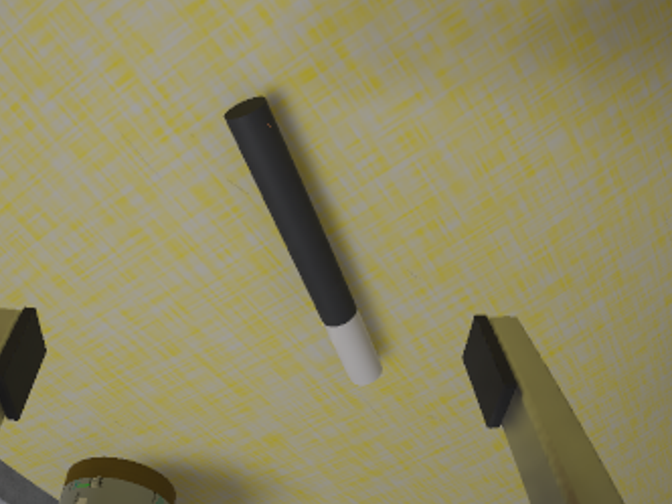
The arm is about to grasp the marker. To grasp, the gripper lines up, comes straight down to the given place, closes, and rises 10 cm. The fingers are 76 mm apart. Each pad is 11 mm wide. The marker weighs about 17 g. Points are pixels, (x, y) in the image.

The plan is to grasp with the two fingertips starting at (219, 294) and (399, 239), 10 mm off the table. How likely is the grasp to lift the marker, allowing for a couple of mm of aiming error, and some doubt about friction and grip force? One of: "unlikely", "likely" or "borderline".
borderline
